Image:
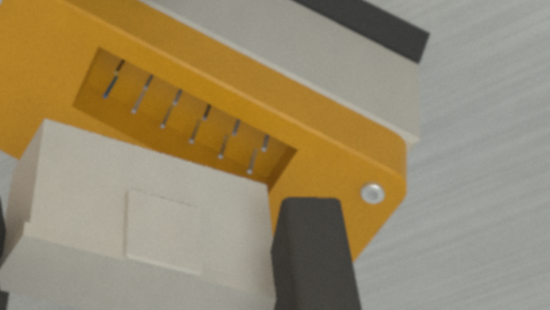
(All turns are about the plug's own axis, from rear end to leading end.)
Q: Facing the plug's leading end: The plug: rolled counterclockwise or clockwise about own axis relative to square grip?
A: counterclockwise
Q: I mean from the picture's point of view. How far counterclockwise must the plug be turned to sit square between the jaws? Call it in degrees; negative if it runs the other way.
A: 24.3
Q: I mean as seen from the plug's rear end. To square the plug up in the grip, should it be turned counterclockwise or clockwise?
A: counterclockwise
